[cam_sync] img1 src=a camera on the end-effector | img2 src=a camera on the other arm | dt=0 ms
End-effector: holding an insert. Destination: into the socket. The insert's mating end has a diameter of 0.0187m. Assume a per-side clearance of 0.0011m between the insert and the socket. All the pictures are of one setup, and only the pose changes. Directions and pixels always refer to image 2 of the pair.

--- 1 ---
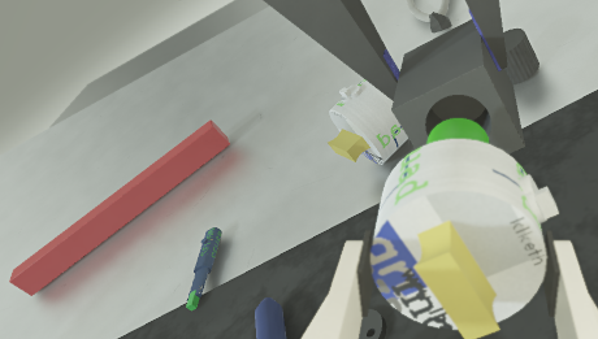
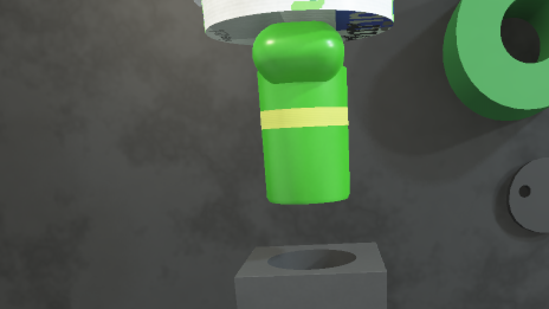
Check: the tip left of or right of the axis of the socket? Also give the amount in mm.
0.0 mm
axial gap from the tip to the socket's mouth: 13.8 mm

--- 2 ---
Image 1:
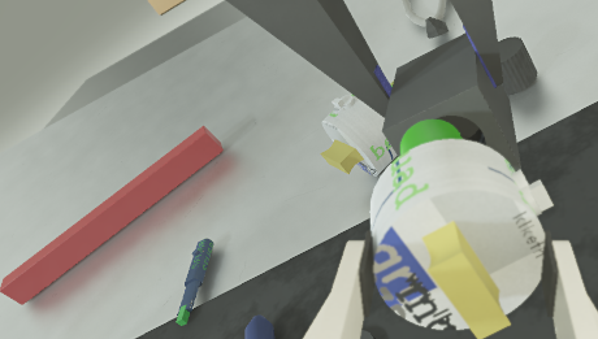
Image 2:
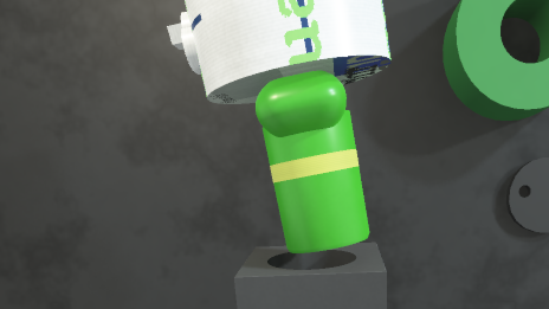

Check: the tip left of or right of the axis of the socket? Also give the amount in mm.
4.0 mm right
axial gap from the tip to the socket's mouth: 4.3 mm

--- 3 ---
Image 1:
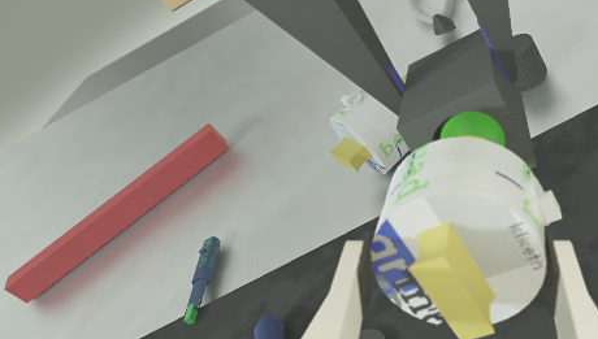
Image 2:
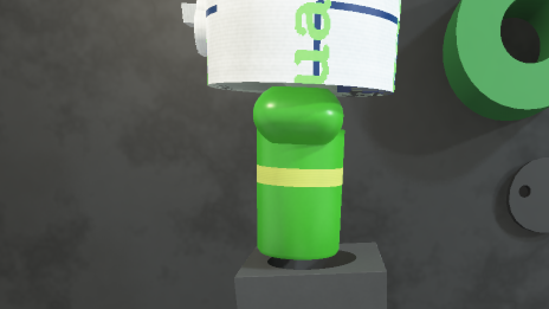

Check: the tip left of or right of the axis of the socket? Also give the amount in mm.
3.1 mm left
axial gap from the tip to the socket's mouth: 2.5 mm

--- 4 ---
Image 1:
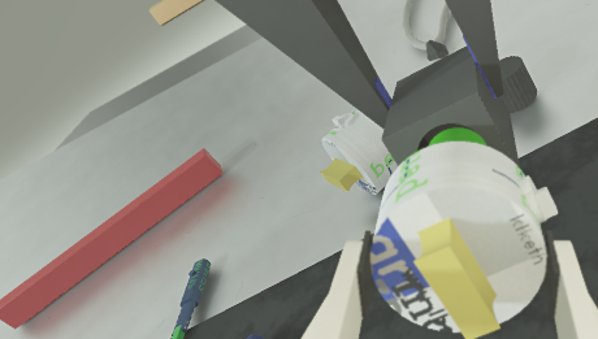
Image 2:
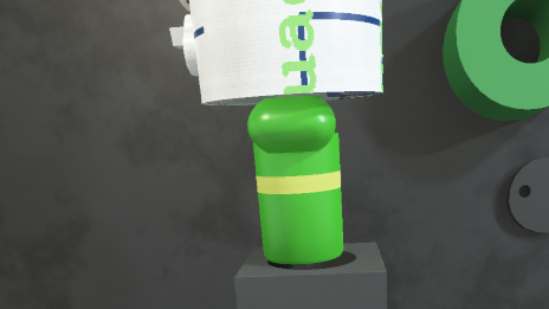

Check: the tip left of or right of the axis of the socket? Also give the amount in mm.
1.8 mm left
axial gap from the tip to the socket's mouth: 0.9 mm

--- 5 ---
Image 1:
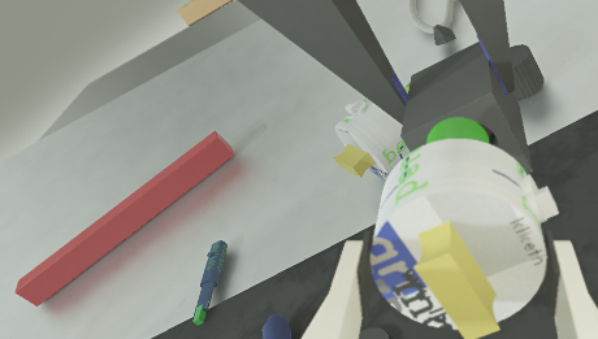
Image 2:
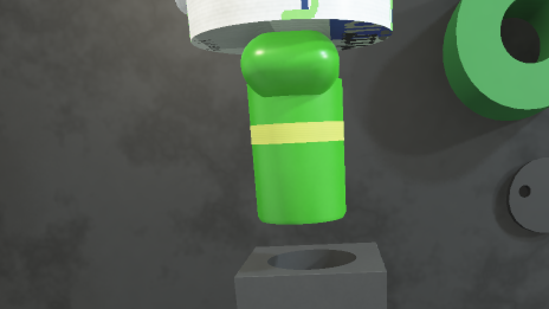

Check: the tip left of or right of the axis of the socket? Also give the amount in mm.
1.6 mm left
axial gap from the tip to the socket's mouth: 10.9 mm

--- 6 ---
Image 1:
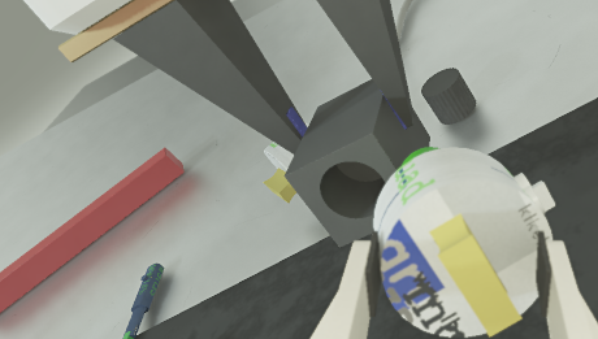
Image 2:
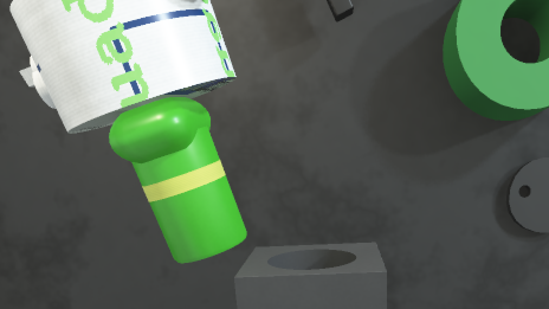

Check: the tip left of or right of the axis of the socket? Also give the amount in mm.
23.6 mm left
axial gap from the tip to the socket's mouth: 2.5 mm
